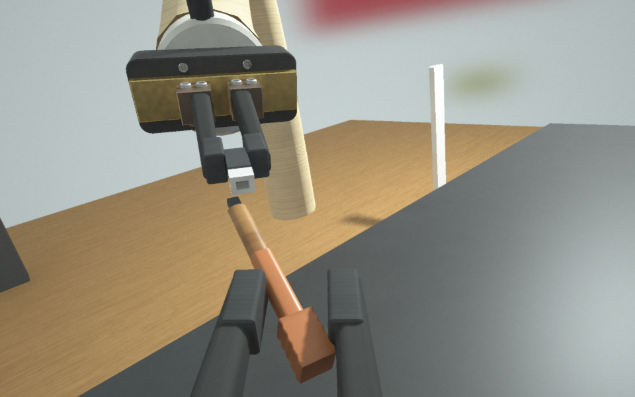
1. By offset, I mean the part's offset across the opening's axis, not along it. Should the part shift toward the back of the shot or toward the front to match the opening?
Toward the front

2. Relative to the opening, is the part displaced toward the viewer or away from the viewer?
Away from the viewer

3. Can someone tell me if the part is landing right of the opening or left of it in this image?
It's landing left of it.

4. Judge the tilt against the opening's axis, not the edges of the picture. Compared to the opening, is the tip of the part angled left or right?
Left.

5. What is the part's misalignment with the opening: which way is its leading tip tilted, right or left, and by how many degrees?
Left, 10 degrees

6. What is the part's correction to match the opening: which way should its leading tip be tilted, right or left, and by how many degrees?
Right, 10 degrees

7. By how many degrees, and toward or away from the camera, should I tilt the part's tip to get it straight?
10 degrees, away from the camera.
